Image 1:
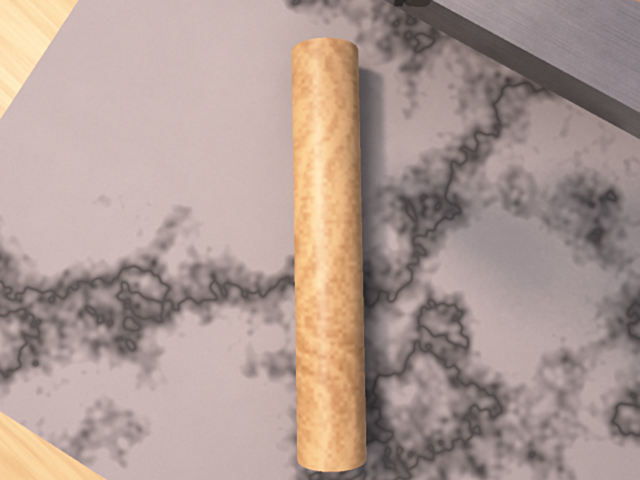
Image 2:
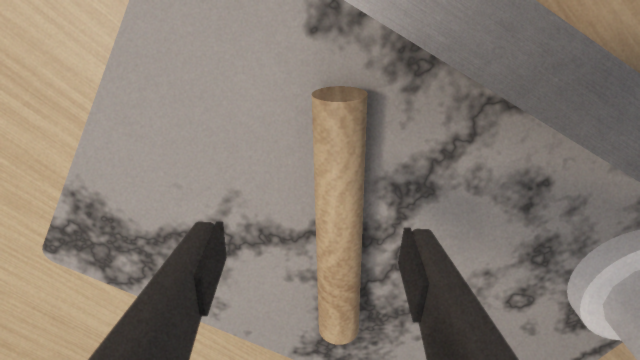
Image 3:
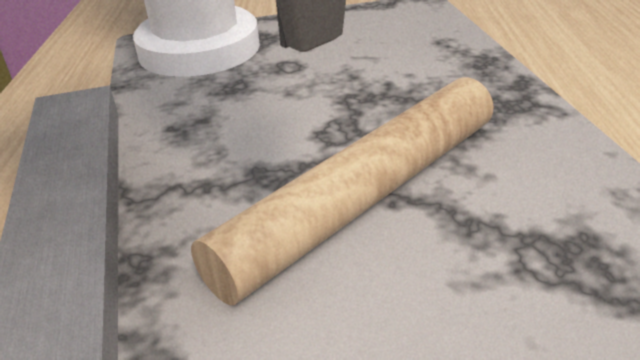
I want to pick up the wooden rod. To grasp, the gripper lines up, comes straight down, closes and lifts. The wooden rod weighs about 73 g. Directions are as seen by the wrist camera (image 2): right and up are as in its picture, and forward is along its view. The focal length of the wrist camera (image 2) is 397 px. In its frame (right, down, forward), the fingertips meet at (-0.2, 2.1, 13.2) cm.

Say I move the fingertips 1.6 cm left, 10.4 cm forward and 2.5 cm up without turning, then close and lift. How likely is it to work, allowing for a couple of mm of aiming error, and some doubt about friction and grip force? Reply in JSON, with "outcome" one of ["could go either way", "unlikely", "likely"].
{"outcome": "unlikely"}

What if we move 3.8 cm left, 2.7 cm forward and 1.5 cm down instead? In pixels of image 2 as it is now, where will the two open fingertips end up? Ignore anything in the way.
(147, 266) and (292, 270)

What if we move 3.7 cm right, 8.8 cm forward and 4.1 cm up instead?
(330, 142) and (434, 145)
